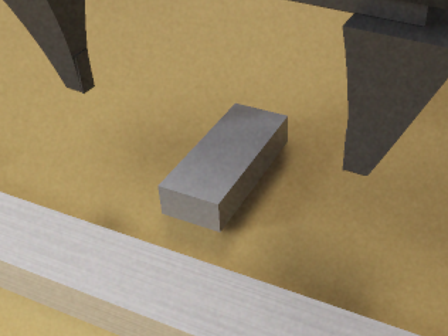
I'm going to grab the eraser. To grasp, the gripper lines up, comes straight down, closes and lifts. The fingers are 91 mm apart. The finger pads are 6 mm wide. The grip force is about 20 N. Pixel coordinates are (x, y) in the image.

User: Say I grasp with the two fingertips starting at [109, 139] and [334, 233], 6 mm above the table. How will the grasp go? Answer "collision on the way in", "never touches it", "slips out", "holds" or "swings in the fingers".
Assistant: holds
